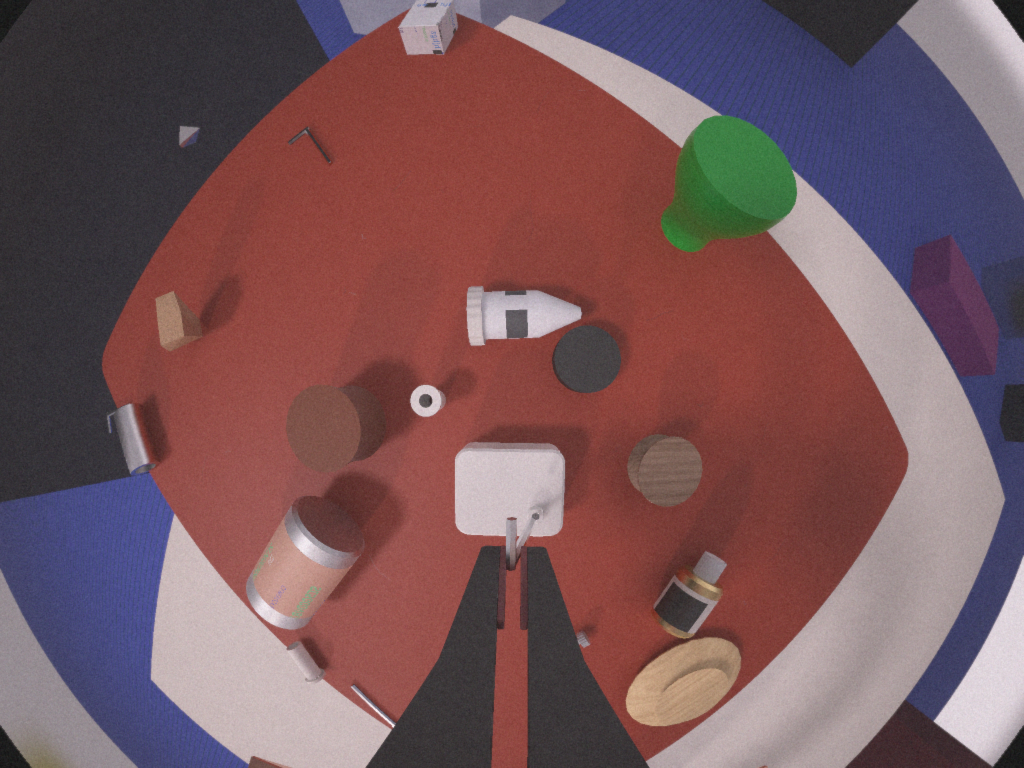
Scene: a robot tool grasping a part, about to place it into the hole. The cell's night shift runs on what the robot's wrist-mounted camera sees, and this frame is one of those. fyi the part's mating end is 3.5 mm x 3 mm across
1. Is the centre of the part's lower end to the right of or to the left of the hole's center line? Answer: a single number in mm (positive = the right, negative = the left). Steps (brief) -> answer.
Leading end at (532, 521), hole at (535, 516)
Gap along the axis ≈ 5.1 mm
Pushed straight in, it lands at (531, 517)
Its miss has a component of 4.2 px to the left
Scale that way ≈ 2.31 px/mm
Offset = 4.2 / 2.31 = 1.8 mm
Answer: -1.8

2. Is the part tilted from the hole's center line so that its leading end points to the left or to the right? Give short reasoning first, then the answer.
Leading end at (532, 521)
30 mm back along its center line: (519, 547)
If it were straight, that would be at (535, 548)
The difference has a component of 16.0 px to the left
At about 2.89 px/mm, that's 16.0 / 2.89 = 5.5 mm
Its tail end leans asin(5.5 / 30) = 11° that way, so its leading end points to the right
Answer: Right

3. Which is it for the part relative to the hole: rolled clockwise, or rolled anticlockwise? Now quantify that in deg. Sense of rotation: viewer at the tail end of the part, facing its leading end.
Unclear from this view: somewhere between 22° clockwise and 9° anticlockwise. A closer look or another angle would help.

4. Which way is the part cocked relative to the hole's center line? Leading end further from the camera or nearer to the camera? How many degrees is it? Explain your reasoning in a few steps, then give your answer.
Leading end at (532, 521)
30 mm back along its center line: (519, 547)
If it were straight, that would be at (535, 548)
The difference has a component of 2.7 px nearer to the camera
At about 2.58 px/mm, that's 2.7 / 2.58 = 1.0 mm
Its tail end leans asin(1.0 / 30) = 2° that way, so its leading end points further from the camera
Answer: 2° further

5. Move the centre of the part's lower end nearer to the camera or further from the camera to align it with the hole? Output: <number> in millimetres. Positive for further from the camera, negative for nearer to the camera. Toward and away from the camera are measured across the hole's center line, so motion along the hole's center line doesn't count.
-0.1
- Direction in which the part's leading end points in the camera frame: [0.20, 0.03, 0.98]
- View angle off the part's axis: 20°
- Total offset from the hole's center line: 1.8 mm
